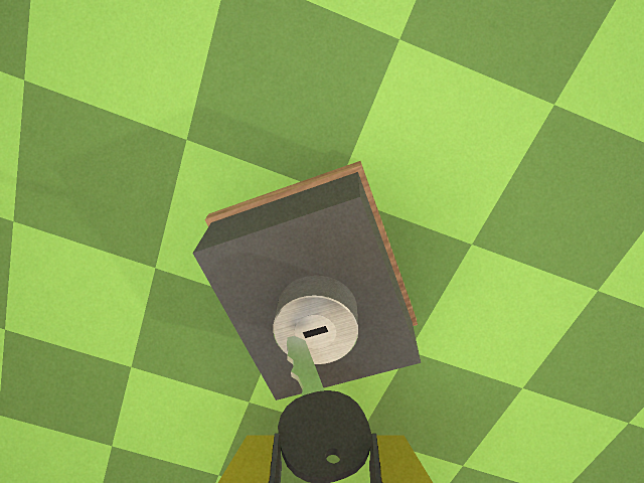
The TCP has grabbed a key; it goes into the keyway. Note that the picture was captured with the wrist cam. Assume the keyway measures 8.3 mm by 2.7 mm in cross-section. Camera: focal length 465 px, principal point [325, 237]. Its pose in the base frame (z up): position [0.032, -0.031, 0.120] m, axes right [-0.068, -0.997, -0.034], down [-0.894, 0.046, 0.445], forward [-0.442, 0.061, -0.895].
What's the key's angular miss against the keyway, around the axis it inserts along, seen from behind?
21 degrees clockwise
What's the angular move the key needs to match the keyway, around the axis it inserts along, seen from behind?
21 degrees counterclockwise
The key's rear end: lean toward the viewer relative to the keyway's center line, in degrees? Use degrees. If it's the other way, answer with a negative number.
-8
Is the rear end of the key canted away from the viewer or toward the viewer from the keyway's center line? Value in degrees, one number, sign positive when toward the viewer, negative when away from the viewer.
-8
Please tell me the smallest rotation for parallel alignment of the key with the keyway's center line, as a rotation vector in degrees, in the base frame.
[-20, 11, 0]
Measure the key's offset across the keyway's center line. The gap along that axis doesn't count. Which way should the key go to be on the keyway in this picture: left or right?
right
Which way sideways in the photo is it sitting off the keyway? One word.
left
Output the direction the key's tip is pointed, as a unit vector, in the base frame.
[0.19, 0.33, -0.92]
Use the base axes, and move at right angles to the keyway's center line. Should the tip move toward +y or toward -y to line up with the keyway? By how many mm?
-y, 8 mm
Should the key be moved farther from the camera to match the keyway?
No
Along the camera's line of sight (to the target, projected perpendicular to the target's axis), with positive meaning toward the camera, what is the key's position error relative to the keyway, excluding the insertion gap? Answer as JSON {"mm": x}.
{"mm": -1}
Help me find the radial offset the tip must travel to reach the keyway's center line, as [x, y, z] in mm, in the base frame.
[-0.3, -7.8, 0.0]
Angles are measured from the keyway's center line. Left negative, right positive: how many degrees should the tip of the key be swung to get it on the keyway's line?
21°
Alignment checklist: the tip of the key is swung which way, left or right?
left
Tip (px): [291, 338]
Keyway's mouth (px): [315, 332]
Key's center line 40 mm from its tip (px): [330, 450]
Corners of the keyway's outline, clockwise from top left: [302, 332], [325, 325], [328, 331], [305, 338]
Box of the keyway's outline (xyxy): [302, 325, 328, 338]
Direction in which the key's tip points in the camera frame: [-0.31, -0.57, 0.76]
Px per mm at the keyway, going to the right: 3.0
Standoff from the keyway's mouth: 4 mm
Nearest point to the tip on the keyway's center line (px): [314, 338]
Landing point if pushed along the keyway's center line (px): [292, 332]
